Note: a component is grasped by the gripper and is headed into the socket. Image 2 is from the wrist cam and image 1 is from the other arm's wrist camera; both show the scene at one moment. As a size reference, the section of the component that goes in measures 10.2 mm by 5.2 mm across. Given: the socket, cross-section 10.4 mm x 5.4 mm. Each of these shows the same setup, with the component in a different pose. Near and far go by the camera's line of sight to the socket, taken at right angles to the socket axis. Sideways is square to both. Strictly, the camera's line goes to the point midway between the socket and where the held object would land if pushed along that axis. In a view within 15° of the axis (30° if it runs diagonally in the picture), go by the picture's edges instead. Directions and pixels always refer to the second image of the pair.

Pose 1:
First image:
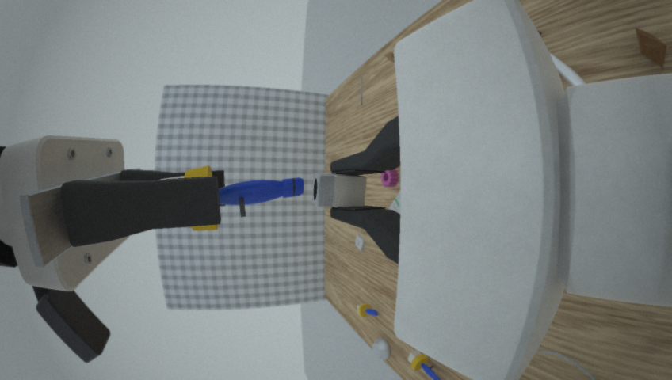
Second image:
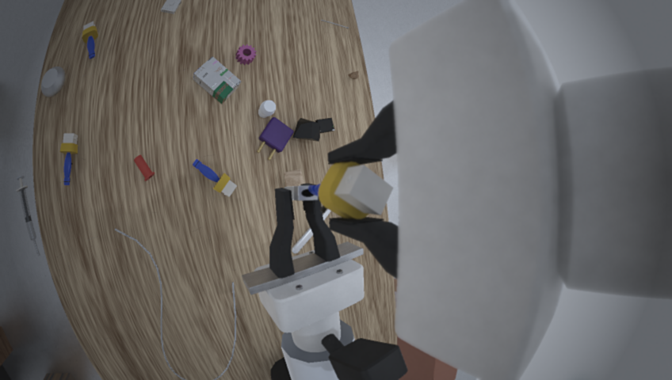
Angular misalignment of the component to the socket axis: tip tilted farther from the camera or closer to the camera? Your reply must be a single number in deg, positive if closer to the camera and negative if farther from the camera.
-8

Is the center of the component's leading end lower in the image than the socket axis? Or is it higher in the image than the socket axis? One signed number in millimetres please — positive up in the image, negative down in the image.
1.3

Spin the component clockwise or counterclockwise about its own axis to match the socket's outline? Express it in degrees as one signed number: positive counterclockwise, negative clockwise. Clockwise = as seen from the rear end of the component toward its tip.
32

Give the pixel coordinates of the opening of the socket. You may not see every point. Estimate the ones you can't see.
(308, 193)

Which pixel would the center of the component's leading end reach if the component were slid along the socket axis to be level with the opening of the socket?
(309, 190)

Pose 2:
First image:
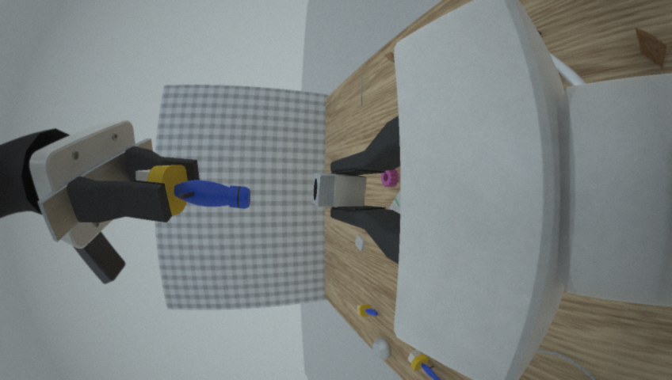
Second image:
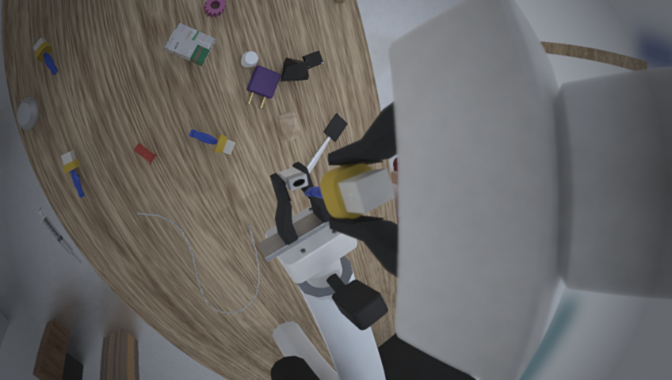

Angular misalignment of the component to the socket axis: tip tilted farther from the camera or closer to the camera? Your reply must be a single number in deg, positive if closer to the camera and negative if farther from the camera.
-14

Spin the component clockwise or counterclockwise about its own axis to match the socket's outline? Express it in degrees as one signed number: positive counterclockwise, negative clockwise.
-1

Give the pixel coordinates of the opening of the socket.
(299, 182)

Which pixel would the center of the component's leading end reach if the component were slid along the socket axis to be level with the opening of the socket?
(291, 178)

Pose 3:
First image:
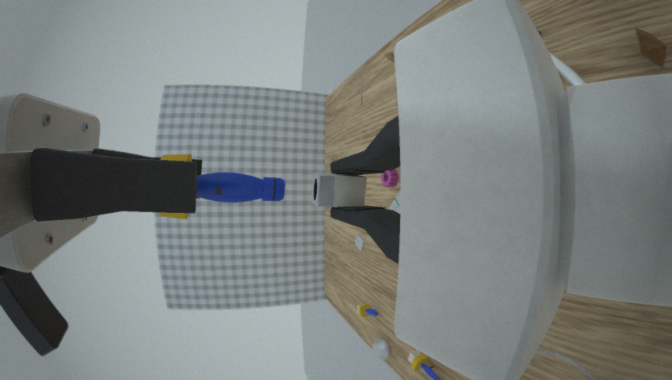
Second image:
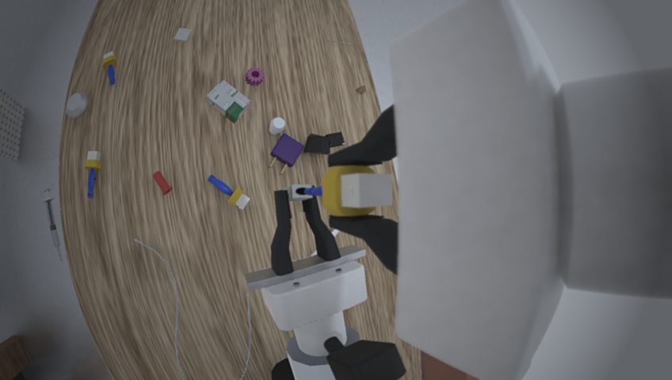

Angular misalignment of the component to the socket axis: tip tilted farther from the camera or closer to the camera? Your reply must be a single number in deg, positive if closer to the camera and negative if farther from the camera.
0

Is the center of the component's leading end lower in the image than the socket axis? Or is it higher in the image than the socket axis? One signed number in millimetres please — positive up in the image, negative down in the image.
-1.8

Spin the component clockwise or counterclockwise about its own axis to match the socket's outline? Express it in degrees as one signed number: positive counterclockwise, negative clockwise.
-1

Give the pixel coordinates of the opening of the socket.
(302, 191)

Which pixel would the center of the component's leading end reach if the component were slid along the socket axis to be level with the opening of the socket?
(302, 194)

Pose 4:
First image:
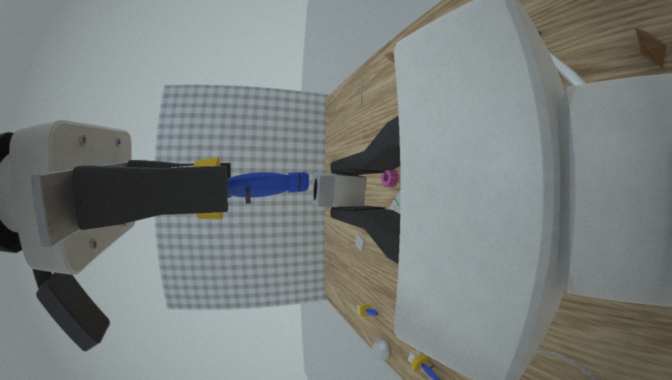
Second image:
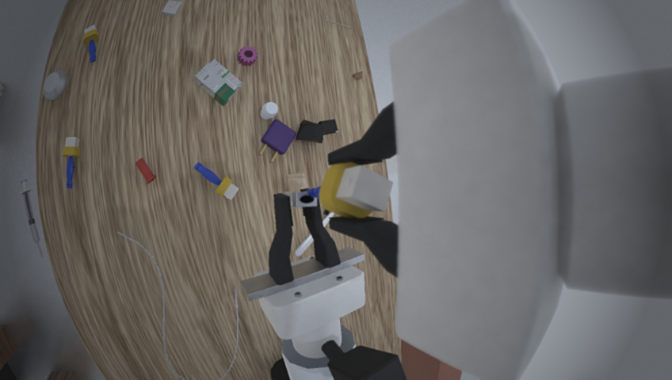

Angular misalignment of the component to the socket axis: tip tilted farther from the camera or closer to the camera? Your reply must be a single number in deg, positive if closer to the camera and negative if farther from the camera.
-6

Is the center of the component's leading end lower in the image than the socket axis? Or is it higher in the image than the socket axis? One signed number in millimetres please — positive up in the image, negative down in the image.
3.7

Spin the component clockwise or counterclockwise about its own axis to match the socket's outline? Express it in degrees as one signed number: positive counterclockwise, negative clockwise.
22

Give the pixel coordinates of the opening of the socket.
(307, 199)

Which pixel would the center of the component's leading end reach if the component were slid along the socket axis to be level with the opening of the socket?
(311, 193)
